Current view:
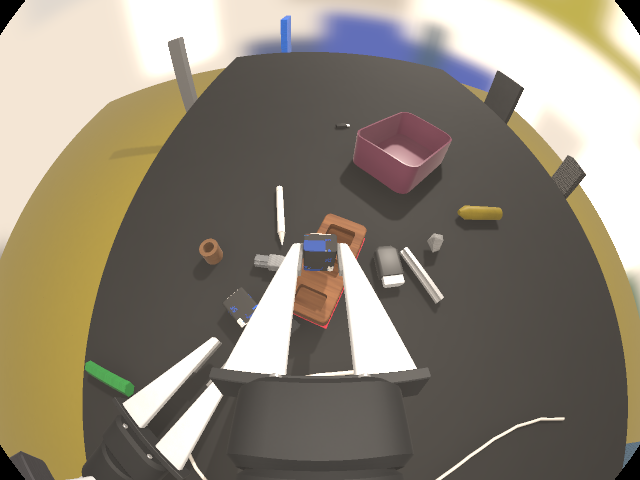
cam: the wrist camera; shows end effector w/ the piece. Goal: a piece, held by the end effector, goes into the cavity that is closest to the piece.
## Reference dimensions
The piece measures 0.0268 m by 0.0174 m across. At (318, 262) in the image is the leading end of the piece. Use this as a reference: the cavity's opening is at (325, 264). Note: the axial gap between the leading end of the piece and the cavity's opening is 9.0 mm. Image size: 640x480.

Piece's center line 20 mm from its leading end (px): (319, 250)
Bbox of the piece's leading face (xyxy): [303, 254, 333, 271]
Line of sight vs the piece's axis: 30°
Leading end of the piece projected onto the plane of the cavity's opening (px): (318, 266)
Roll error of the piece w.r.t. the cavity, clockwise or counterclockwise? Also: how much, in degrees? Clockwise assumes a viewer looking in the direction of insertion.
24° counterclockwise
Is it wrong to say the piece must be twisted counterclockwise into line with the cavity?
Yes
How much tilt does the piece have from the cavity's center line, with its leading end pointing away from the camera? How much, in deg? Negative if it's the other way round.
-8
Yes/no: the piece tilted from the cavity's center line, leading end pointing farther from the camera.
No
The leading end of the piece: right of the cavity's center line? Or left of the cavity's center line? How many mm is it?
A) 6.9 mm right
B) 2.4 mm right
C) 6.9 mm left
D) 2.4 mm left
C
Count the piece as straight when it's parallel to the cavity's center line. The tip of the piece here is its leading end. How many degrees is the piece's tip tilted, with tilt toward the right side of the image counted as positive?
-3°
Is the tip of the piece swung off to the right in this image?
No.
